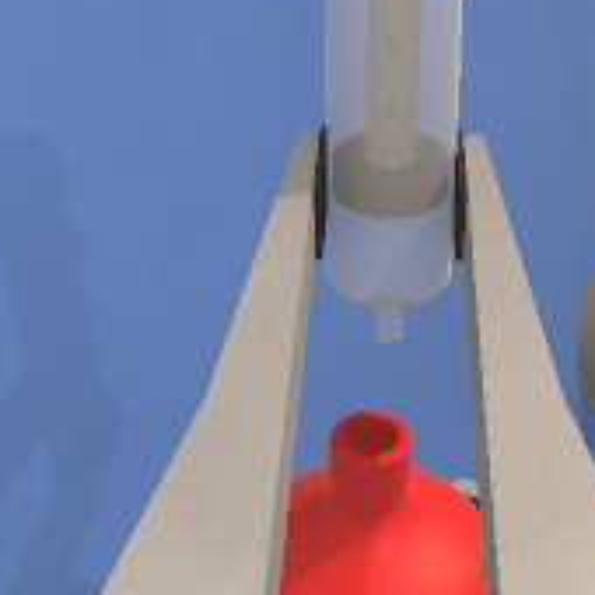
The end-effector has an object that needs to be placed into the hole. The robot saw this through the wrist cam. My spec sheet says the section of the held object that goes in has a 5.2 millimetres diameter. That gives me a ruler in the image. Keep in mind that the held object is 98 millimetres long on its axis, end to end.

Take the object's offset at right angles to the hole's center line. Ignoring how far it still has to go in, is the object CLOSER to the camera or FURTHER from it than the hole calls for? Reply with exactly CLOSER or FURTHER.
FURTHER

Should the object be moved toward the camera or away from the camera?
toward the camera

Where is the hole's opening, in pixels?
(371, 435)

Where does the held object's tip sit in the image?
(387, 335)

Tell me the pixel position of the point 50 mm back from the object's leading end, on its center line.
(393, 54)

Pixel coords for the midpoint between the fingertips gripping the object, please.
(391, 164)

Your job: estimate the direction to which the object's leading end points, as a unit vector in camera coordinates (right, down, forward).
[-0.04, 0.91, 0.41]

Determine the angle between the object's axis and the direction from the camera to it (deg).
54.4°

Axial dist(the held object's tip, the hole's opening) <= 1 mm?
Yes

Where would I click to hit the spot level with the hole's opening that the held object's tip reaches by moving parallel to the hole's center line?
(387, 337)

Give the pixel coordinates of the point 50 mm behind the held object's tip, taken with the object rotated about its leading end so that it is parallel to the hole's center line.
(398, 55)

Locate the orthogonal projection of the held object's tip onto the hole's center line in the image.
(371, 433)
